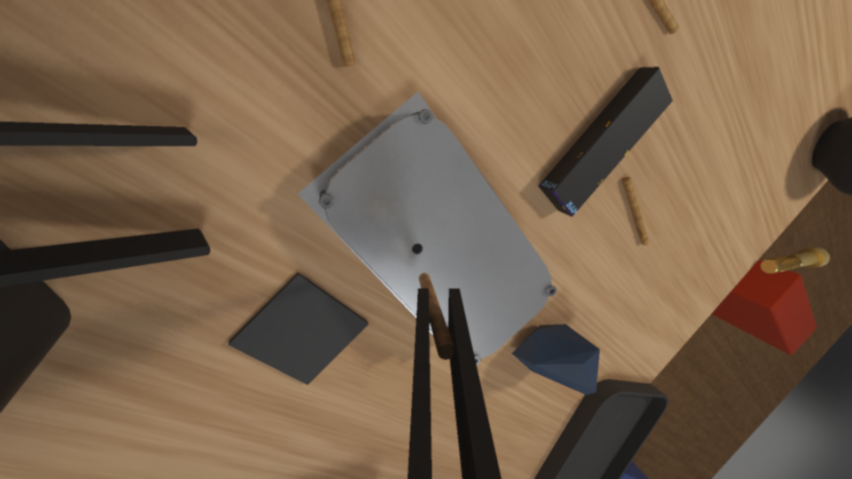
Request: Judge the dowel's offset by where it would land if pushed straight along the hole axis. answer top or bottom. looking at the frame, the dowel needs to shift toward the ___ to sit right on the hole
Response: top
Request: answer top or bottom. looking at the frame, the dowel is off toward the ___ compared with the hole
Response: bottom
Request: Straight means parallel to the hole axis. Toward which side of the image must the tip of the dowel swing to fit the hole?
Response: Left
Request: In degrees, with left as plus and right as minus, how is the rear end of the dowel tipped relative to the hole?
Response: +10°
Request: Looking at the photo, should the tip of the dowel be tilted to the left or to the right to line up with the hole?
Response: To the left.
